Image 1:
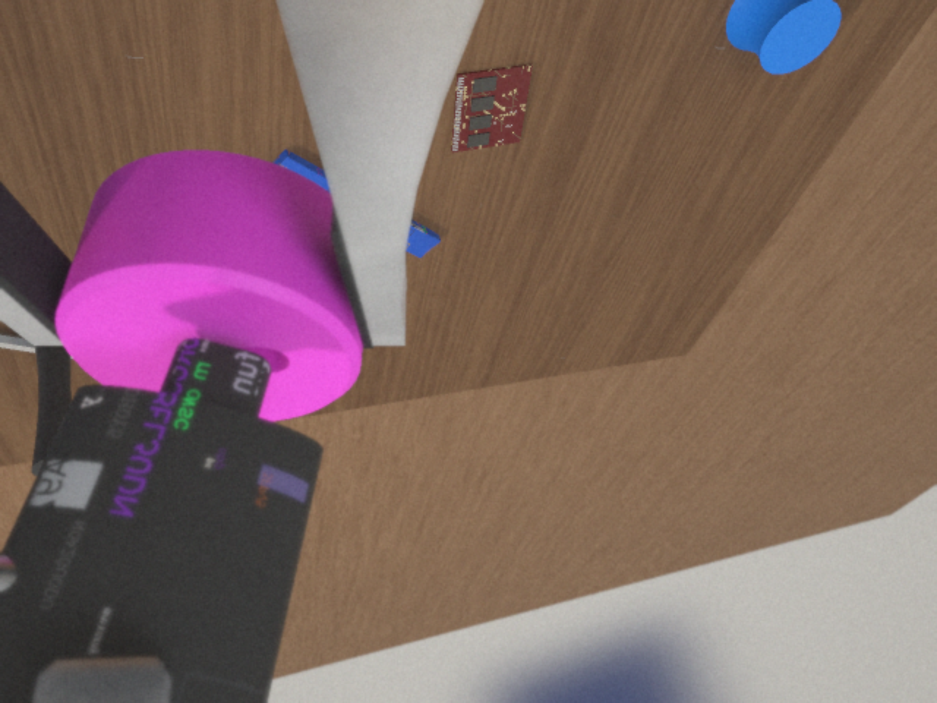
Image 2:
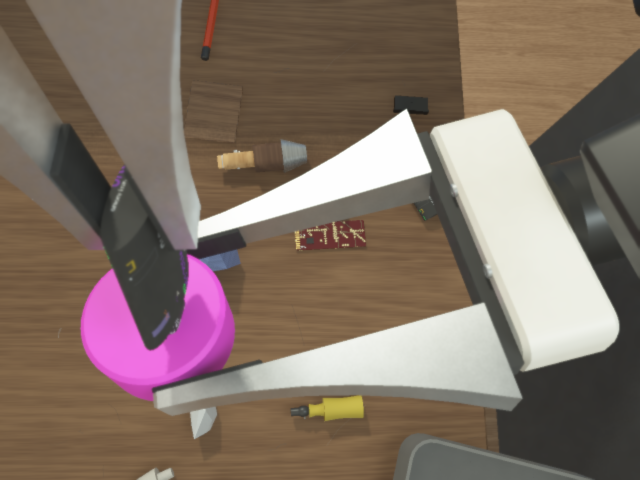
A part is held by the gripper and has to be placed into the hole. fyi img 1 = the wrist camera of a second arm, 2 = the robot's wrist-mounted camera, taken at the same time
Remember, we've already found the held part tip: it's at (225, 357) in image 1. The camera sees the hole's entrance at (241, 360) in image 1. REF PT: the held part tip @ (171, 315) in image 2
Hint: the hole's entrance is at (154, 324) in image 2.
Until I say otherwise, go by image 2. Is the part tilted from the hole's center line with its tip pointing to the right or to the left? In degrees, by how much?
5° left
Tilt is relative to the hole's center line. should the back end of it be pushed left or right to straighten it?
left
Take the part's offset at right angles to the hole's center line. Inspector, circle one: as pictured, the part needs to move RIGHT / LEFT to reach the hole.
Left
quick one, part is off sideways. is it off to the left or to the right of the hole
to the right
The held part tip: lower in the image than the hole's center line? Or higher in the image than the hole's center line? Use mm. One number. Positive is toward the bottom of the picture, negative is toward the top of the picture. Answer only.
-2
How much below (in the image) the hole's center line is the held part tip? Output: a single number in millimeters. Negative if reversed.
-2
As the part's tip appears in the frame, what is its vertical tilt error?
Tip tilted down
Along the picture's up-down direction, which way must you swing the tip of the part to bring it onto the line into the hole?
Upward
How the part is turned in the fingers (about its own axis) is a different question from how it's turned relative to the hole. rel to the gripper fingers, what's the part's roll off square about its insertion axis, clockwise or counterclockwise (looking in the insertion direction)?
clockwise
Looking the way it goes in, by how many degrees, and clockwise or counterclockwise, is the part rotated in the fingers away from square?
It's rotated 7° clockwise away from square.
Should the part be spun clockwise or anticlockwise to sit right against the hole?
anticlockwise
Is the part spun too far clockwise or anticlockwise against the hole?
clockwise
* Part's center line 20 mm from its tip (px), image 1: (189, 463)
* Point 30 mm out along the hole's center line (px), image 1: (212, 526)
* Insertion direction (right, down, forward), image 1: [0.00, -0.85, 0.52]
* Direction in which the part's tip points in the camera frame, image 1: [0.08, -0.78, 0.61]
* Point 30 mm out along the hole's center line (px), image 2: (127, 288)
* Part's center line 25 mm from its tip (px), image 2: (160, 277)
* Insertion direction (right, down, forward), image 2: [0.01, 0.49, 0.87]
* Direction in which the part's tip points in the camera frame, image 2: [-0.09, 0.58, 0.81]
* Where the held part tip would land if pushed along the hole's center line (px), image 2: (174, 319)
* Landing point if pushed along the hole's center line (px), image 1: (229, 339)
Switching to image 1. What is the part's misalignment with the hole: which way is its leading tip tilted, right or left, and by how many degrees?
Right, 6 degrees
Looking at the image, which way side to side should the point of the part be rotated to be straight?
Left
